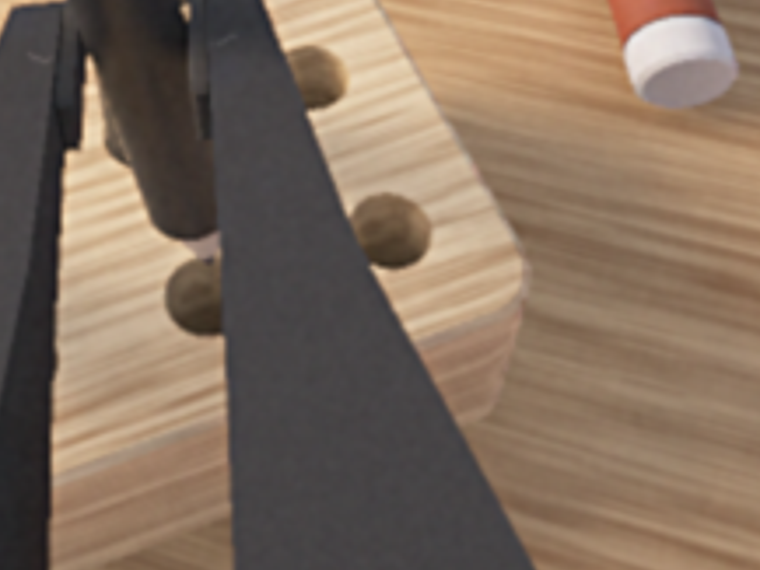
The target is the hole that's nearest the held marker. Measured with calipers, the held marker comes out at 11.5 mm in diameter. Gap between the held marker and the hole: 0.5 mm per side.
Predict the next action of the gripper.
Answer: Swing the held marker's upper end 7 degrees right and 3 degrees toward the camera, pivoting on its lower end. Shift the held marker 0.9 mm left and 3.8 mm away from the camera. Then guide it straight in.
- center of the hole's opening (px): (206,296)
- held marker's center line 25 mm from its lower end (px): (176,156)
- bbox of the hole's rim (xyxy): [163, 256, 250, 337]
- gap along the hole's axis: 18.3 mm
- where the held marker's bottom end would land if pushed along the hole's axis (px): (215,321)
